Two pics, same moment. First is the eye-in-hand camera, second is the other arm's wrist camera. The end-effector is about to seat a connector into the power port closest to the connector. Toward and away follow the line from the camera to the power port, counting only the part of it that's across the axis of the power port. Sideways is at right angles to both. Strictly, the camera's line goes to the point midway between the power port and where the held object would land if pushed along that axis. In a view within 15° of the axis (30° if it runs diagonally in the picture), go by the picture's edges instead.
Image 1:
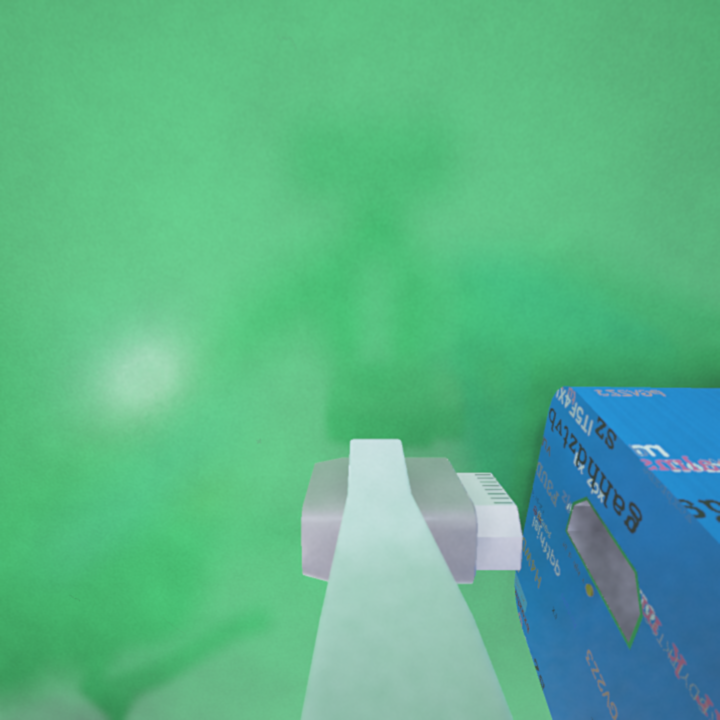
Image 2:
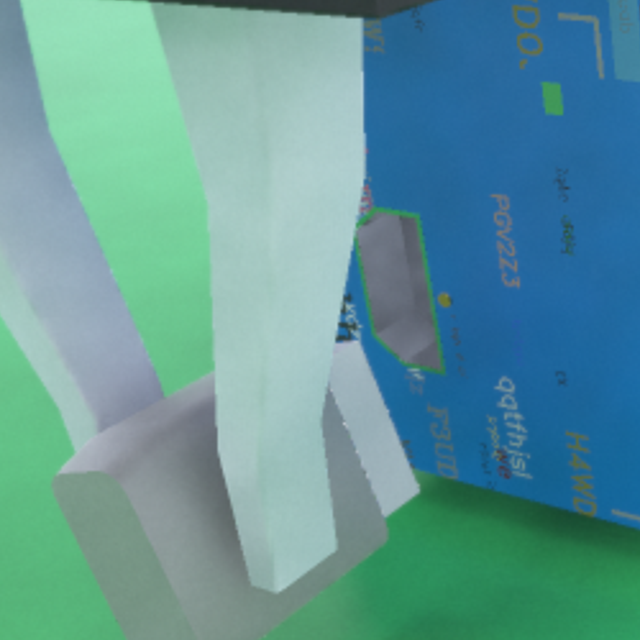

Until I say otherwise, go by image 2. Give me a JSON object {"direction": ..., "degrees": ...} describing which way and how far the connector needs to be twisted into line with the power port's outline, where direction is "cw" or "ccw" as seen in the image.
{"direction": "cw", "degrees": 16}
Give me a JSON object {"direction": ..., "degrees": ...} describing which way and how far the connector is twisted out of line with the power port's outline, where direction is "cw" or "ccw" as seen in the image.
{"direction": "ccw", "degrees": 16}
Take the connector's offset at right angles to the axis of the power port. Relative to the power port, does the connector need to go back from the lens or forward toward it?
Forward toward the lens, 5.2 mm.
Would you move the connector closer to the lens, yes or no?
Yes
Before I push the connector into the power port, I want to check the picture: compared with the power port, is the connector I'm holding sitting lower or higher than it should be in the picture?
lower
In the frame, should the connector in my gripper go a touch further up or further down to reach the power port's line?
up
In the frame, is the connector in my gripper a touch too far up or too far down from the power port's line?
down
